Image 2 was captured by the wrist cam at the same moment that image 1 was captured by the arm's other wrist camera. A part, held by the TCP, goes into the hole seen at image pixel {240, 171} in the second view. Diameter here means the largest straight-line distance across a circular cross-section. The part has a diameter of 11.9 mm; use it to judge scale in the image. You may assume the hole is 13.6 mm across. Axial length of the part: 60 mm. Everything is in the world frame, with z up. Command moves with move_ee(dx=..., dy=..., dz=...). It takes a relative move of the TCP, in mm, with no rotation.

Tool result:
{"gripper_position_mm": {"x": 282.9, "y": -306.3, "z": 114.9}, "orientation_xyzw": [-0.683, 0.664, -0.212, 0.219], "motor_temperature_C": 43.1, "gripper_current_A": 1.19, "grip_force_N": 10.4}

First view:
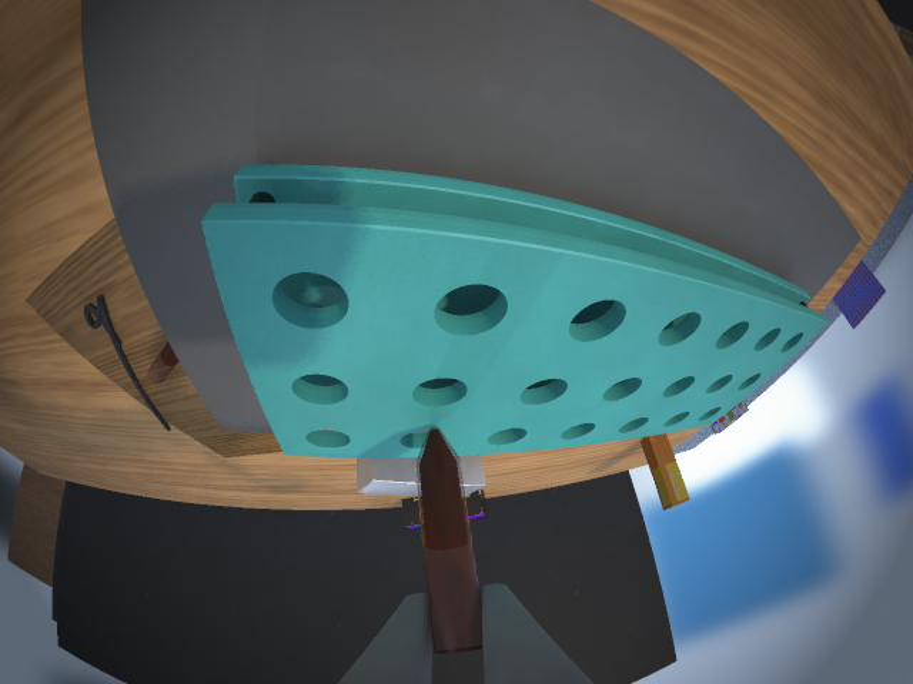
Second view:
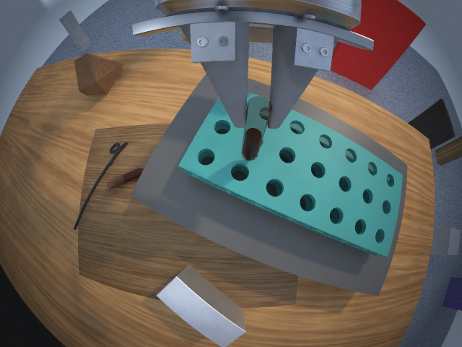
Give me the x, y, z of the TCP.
{"x": 282.9, "y": -306.3, "z": 114.9}
